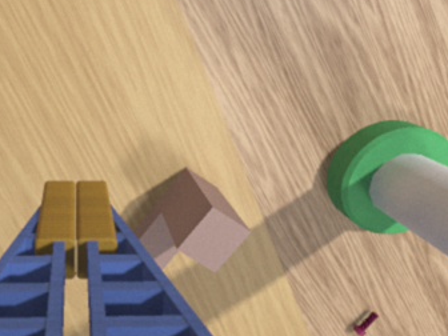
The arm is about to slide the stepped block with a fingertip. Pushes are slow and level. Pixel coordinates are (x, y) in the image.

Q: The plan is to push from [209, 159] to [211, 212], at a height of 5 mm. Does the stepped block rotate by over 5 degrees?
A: Yes
